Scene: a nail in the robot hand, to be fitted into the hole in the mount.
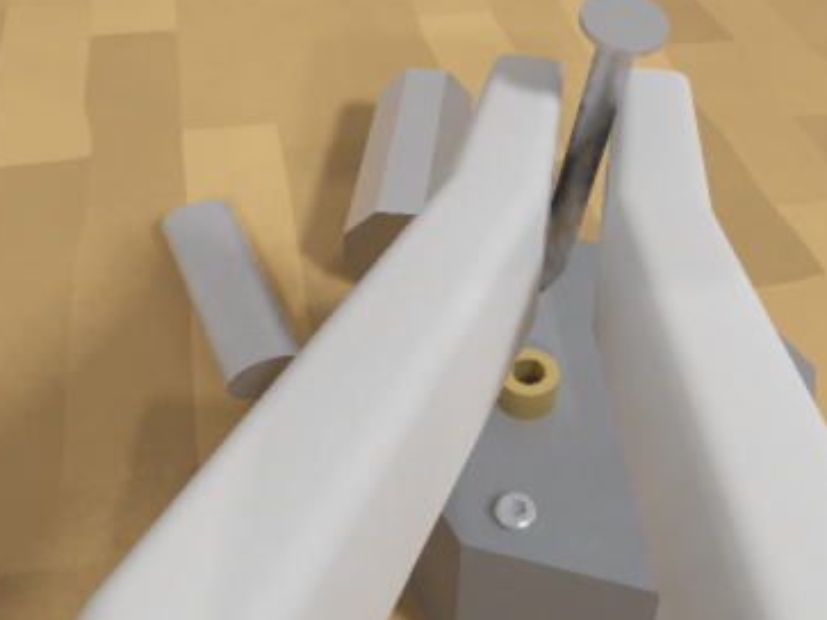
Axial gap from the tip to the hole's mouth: 17.2 mm
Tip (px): (542, 291)
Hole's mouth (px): (528, 371)
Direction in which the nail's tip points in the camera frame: [-0.18, 0.67, 0.72]
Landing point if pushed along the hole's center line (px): (532, 375)
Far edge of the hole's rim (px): (530, 358)
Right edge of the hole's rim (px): (545, 373)
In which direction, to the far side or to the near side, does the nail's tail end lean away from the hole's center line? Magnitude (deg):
Near side, 11°
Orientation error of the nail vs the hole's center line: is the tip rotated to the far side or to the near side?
Far side
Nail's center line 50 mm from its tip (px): (622, 27)
